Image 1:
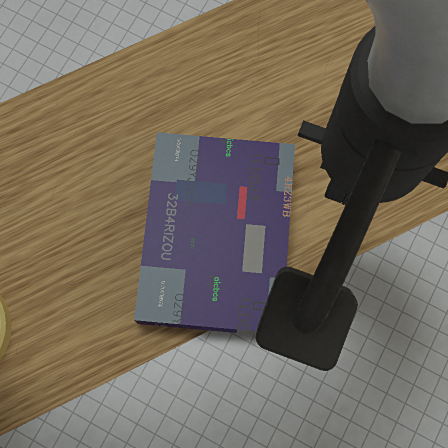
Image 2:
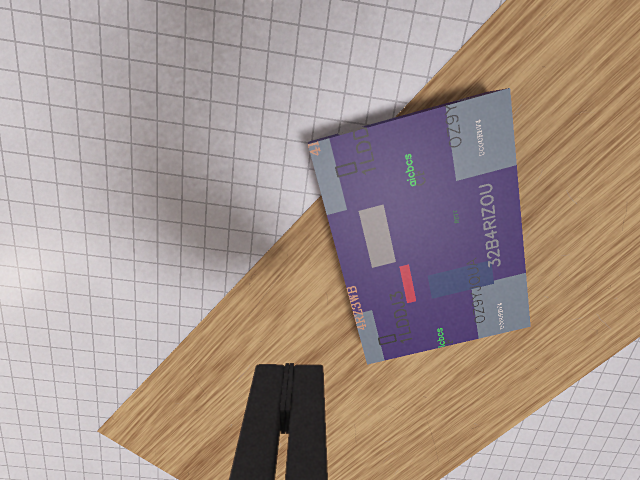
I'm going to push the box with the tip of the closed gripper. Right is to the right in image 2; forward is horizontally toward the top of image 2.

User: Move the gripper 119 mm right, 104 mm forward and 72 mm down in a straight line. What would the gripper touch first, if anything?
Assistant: Nothing
